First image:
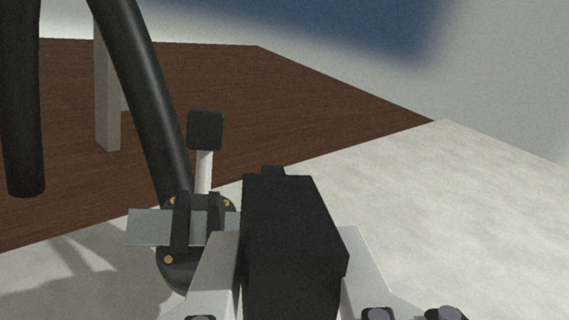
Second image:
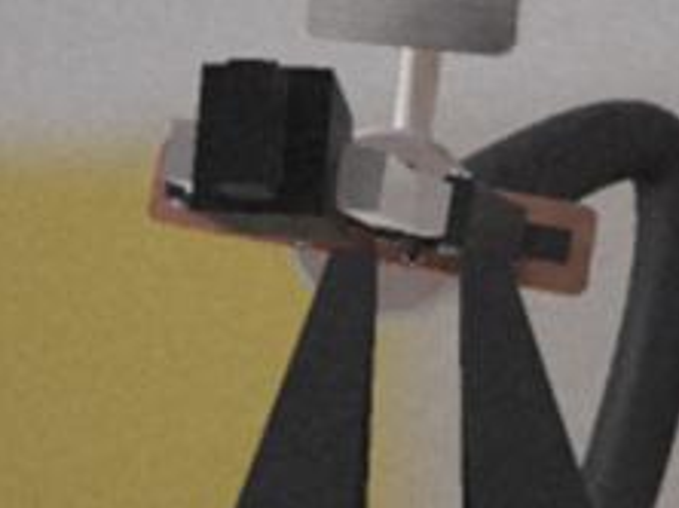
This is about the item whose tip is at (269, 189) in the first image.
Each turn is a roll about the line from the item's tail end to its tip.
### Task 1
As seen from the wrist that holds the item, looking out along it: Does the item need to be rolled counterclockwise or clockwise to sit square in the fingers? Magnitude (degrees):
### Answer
Counterclockwise, 7.7°
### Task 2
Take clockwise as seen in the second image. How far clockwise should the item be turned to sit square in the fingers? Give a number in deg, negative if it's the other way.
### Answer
7.7
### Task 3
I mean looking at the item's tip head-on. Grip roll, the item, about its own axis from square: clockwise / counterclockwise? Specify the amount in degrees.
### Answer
Counterclockwise, 7.7°
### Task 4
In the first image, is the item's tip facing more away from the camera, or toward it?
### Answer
Away
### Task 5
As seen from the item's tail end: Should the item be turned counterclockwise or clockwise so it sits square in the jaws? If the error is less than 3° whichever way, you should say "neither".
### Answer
Counterclockwise
